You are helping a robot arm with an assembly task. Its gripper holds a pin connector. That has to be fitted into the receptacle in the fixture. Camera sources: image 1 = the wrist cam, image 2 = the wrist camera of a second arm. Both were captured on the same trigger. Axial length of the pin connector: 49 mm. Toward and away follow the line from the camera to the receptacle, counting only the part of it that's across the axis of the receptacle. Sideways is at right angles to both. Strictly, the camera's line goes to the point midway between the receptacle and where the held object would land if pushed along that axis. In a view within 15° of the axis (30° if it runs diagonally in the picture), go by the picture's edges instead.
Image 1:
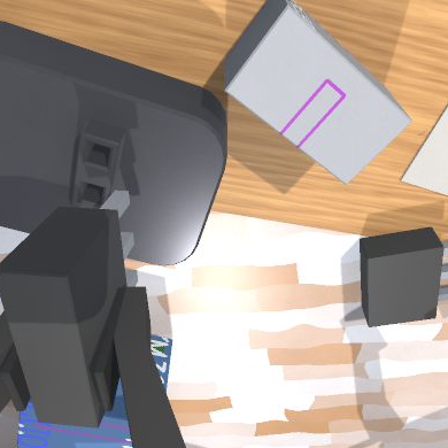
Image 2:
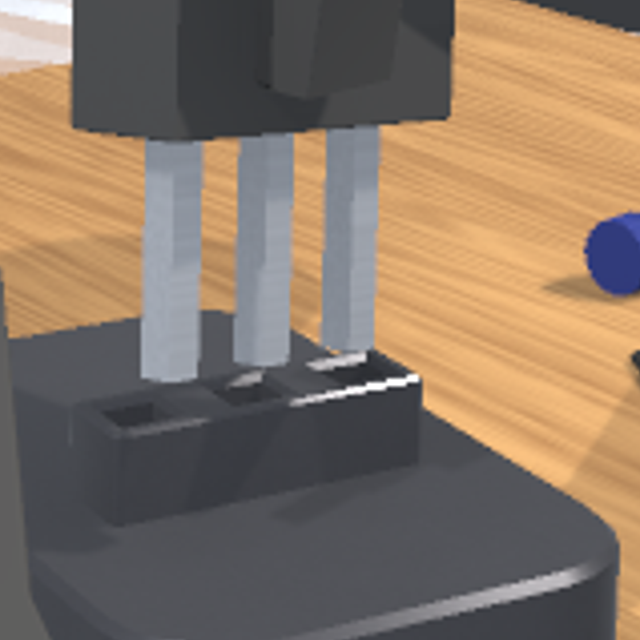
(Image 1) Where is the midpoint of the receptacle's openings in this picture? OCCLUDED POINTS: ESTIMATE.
[91, 194]

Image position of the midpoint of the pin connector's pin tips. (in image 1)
[127, 238]

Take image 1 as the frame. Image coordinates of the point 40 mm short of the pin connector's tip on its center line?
[69, 328]

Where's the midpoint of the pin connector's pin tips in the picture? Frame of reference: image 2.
[260, 362]

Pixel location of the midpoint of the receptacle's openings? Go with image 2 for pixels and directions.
[249, 388]

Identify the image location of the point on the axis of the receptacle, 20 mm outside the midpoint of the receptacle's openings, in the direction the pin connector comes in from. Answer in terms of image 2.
[250, 192]

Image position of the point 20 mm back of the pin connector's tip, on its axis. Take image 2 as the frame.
[266, 146]

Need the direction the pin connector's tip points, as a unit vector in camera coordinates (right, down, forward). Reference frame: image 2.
[-0.03, 0.99, 0.12]

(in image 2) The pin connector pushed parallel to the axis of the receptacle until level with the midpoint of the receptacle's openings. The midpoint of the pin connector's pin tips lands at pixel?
[260, 440]

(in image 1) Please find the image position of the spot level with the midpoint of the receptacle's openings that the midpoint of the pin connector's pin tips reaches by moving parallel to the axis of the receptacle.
[131, 222]

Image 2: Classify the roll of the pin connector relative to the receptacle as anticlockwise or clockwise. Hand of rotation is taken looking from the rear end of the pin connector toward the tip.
Anticlockwise

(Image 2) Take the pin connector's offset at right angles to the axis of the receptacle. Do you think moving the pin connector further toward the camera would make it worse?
Yes

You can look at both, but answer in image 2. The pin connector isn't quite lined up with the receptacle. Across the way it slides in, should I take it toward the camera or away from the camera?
away

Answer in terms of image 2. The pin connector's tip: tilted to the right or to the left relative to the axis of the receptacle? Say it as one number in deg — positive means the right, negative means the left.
-1.1

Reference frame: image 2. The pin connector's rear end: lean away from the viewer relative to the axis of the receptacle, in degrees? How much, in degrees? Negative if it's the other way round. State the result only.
10.0

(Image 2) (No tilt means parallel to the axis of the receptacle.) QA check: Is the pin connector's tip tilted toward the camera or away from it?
The tip is tilted 10.0° toward the camera.

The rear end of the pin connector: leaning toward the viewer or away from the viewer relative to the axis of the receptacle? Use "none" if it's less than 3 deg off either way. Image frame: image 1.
Toward

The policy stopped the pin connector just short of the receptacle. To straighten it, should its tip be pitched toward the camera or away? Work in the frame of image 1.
Its tip should be pitched toward the camera.

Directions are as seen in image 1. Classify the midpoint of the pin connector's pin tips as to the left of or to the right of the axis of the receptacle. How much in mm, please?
Right, 13.0 mm

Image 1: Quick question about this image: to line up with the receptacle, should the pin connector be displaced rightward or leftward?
It should be displaced leftward.
